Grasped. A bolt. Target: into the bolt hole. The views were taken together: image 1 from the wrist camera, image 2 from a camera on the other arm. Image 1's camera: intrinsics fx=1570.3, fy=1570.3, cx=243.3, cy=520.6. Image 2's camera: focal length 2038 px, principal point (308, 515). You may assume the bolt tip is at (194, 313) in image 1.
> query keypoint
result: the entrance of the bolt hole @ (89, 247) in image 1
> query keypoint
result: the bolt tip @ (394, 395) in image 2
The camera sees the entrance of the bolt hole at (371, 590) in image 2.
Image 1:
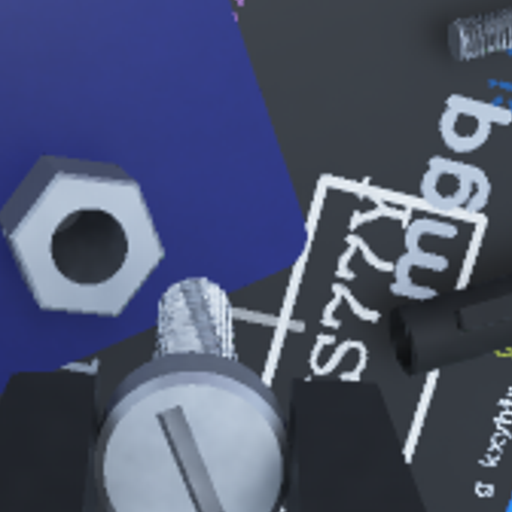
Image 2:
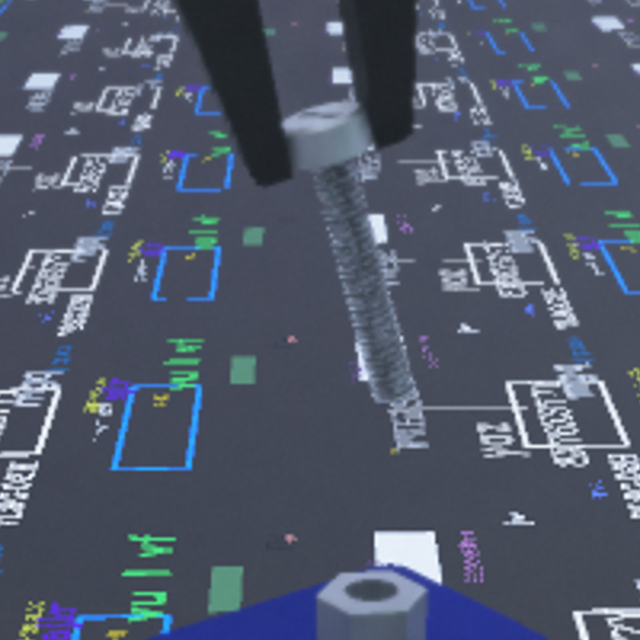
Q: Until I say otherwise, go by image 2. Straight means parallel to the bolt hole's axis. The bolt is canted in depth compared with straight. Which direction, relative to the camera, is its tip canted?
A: Away from the camera
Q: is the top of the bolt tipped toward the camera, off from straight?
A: yes
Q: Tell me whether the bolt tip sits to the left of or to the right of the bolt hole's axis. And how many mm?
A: right, 3.1 mm
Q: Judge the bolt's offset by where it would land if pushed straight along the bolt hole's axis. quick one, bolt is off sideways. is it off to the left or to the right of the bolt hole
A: to the right
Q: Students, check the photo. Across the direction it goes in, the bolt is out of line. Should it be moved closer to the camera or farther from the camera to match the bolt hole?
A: Closer
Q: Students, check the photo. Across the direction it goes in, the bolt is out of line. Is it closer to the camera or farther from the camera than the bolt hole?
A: Farther
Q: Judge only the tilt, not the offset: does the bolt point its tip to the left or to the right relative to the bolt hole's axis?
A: right
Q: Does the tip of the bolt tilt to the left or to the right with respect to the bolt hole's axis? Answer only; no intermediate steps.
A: right
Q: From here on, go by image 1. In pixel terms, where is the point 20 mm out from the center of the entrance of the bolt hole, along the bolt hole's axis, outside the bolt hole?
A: (133, 299)
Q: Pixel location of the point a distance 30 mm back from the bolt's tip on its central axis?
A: (193, 425)
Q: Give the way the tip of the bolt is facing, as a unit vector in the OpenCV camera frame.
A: [-0.03, -0.36, 0.93]
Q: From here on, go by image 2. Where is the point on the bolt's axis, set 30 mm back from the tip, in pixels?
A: (337, 180)
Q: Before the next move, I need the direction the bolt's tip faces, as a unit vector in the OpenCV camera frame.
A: [0.26, 0.88, 0.40]
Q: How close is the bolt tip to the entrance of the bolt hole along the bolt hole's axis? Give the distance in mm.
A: 27.6 mm
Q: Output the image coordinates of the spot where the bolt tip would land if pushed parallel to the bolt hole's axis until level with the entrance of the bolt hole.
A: (394, 585)
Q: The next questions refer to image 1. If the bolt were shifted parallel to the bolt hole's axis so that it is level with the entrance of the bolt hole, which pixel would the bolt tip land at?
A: (124, 238)
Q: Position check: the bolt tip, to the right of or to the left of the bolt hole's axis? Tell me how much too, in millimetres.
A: right, 3.5 mm
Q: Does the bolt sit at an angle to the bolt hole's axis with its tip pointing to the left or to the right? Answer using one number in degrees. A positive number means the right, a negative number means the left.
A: 14
